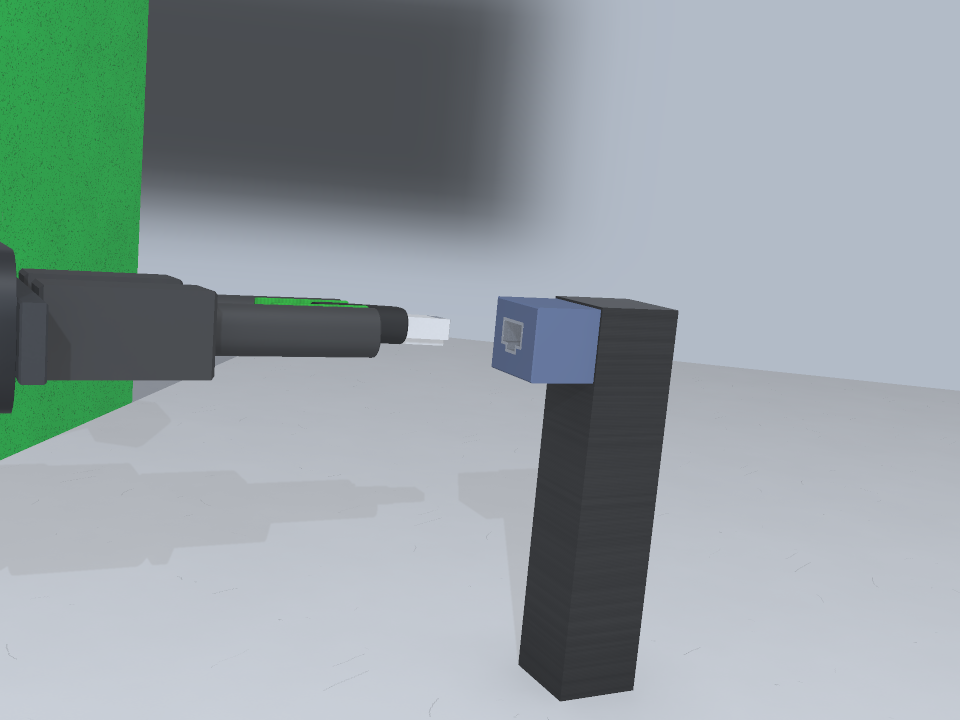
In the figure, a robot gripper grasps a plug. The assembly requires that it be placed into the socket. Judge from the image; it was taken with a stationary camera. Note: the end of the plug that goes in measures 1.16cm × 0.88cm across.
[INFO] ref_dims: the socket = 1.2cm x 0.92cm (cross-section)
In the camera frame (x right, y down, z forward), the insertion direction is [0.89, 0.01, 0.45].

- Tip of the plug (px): (442, 327)
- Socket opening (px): (512, 333)
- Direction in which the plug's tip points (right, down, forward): [0.89, 0.04, 0.46]
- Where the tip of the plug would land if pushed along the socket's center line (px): (514, 329)
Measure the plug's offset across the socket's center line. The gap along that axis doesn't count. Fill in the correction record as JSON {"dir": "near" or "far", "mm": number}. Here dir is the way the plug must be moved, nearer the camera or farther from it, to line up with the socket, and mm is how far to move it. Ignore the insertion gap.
{"dir": "far", "mm": 1.2}
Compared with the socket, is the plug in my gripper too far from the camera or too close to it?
It's too close to the camera.
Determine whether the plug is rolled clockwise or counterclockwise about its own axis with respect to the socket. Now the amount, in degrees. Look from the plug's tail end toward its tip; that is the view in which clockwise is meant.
Counterclockwise, 2 degrees
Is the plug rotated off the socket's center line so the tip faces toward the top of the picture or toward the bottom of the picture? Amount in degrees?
Down, 2 degrees
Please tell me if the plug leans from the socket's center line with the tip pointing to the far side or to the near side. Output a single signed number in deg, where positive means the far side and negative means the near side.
0
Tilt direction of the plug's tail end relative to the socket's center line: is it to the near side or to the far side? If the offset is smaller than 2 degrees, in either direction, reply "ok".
ok
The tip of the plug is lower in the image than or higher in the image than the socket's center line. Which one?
Higher
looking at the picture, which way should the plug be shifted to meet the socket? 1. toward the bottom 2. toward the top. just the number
1
